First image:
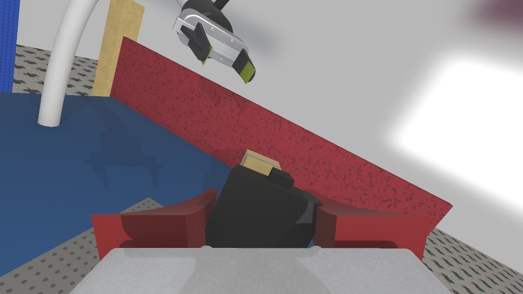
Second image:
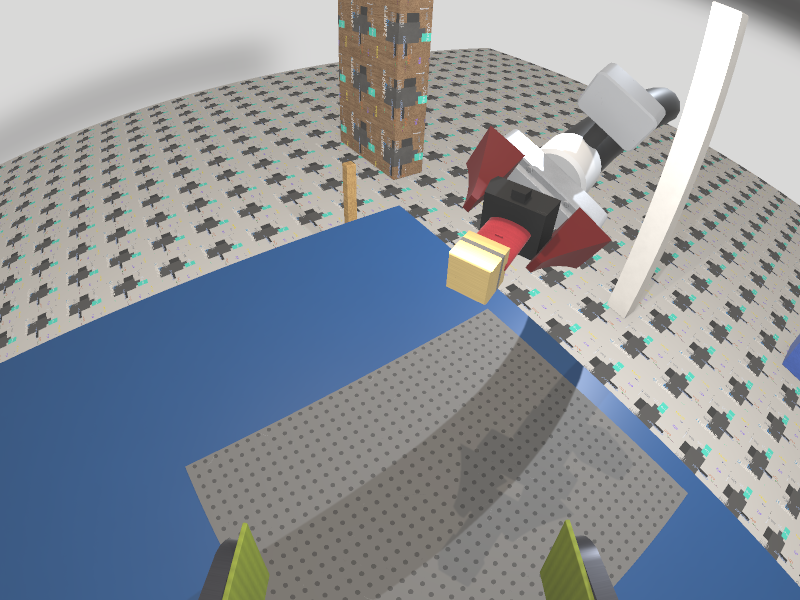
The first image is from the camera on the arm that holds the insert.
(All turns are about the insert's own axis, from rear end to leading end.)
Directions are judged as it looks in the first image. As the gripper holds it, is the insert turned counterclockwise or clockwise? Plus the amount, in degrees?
Clockwise, 24 deg

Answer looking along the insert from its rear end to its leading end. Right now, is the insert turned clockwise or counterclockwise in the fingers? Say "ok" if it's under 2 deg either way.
Clockwise

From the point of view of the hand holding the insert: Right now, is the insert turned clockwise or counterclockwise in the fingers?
Clockwise
